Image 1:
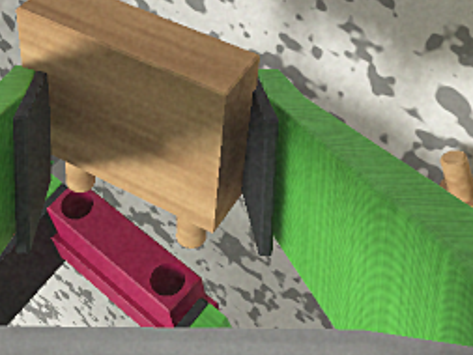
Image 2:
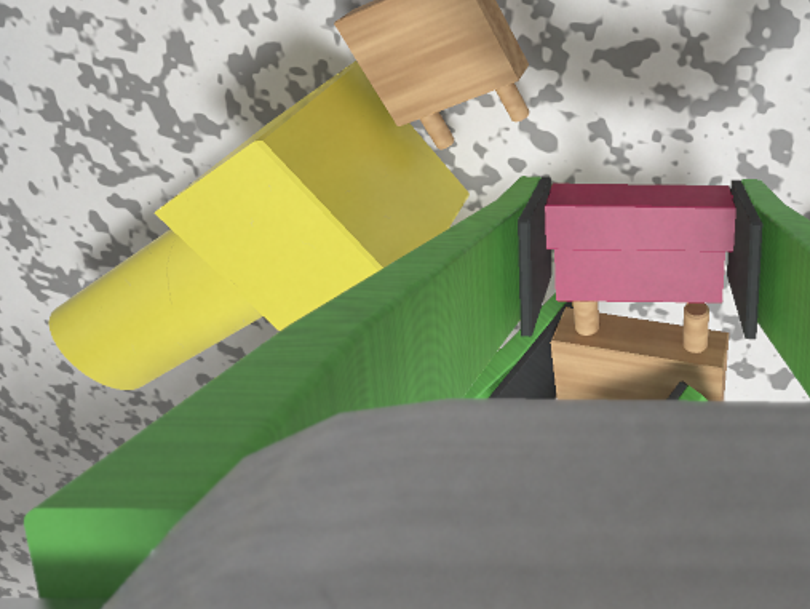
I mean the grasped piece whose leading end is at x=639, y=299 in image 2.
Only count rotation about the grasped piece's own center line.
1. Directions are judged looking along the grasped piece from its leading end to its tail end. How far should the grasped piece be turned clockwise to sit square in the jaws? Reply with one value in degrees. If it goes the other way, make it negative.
+32
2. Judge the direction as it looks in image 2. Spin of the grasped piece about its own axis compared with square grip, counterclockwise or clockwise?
Counterclockwise
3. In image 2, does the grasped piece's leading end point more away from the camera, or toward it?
Toward
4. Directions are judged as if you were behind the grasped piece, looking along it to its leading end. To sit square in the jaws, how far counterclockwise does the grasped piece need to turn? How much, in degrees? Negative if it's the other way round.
+32
